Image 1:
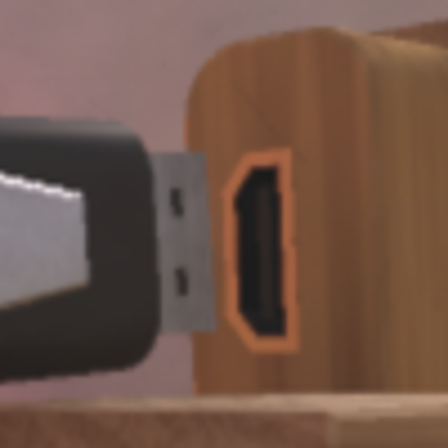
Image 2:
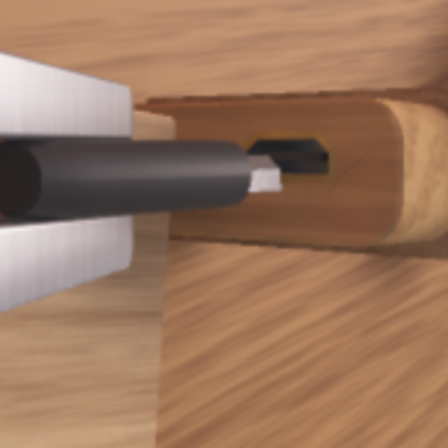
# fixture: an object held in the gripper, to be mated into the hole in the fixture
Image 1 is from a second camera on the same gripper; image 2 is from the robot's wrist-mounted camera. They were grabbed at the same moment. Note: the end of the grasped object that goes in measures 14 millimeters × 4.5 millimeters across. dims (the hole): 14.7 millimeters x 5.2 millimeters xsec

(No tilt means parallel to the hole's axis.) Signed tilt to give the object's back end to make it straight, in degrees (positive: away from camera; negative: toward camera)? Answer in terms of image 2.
-3°
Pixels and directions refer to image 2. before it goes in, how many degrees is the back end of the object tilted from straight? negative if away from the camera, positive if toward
-3°
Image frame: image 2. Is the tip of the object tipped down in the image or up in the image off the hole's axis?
Up
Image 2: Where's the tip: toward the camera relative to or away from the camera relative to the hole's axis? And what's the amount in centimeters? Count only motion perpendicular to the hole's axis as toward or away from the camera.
0.0 cm
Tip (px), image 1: (190, 243)
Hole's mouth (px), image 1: (259, 251)
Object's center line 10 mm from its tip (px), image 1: (108, 245)
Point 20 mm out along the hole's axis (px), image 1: (99, 245)
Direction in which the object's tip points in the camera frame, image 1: [0.68, 0.01, 0.73]
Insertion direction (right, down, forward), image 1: [0.70, 0.06, 0.71]
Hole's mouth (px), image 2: (286, 156)
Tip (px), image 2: (240, 172)
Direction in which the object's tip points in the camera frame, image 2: [0.68, 0.01, 0.73]
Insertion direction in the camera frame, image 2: [0.64, 0.04, 0.77]
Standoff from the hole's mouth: 1.2 cm
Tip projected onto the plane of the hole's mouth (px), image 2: (287, 172)
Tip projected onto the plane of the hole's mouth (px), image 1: (281, 247)
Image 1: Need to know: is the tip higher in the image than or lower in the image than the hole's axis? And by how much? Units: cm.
0.0 cm
